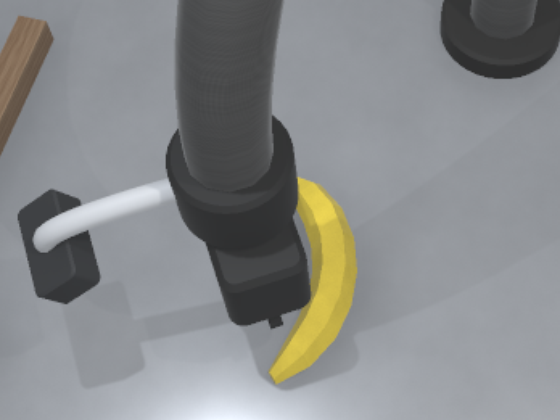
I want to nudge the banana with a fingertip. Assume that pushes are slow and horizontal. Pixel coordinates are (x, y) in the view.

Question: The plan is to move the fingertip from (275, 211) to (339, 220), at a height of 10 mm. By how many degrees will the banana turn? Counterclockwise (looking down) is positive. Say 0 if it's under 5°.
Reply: -23
